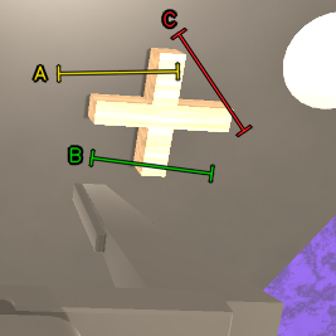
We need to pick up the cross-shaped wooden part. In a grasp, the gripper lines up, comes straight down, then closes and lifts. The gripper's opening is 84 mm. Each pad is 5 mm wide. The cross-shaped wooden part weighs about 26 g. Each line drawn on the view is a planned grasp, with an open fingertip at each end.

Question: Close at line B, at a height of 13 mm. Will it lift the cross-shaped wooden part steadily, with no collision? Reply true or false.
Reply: true
